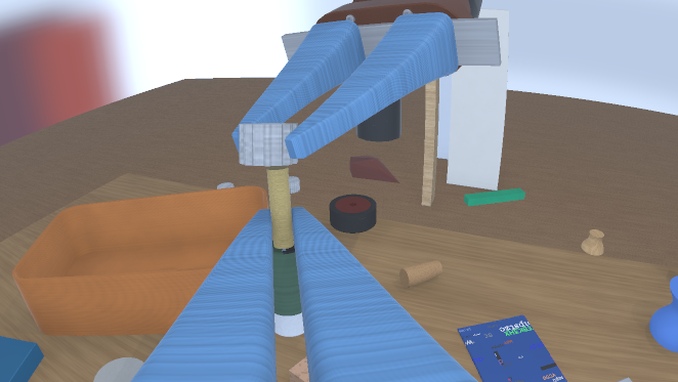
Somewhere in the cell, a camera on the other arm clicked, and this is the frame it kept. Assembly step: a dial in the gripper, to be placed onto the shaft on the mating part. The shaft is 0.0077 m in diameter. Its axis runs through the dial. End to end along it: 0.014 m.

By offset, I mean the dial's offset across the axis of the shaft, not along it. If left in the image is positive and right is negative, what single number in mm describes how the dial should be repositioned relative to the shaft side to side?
-3.0 mm
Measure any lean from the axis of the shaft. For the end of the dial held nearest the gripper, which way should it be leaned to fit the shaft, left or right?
left
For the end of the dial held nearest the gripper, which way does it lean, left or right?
right
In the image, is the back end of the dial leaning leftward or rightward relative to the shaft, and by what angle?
Rightward, 5°
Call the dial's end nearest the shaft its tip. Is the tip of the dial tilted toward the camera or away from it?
toward
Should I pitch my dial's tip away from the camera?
Yes.
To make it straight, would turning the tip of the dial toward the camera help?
No
